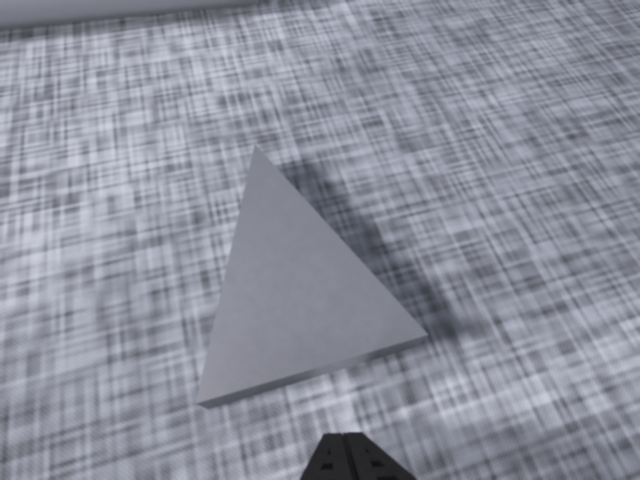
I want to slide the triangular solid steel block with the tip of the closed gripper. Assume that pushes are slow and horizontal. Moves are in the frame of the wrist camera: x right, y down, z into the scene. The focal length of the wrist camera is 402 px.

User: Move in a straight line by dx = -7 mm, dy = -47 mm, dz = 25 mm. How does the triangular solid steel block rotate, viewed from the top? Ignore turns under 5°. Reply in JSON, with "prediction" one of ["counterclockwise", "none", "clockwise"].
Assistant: {"prediction": "counterclockwise"}
